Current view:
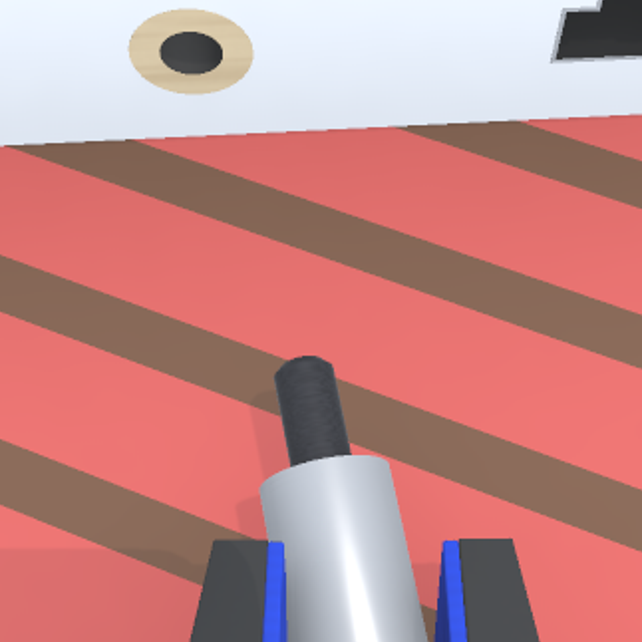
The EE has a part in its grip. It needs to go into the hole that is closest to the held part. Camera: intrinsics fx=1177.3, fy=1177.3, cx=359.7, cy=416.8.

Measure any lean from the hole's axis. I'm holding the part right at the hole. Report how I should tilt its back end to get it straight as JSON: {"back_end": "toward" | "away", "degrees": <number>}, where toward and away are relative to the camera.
{"back_end": "toward", "degrees": 4}
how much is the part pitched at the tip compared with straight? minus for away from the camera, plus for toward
+4°
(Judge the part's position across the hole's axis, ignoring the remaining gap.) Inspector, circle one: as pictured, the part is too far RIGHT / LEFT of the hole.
Right
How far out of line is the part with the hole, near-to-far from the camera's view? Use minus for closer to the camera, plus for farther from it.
+2 mm
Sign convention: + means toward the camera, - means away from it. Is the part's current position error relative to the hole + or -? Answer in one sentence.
The error is -.
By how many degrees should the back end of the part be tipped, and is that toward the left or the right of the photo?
8°, toward the left.
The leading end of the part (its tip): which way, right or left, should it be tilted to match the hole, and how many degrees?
Right, 8°
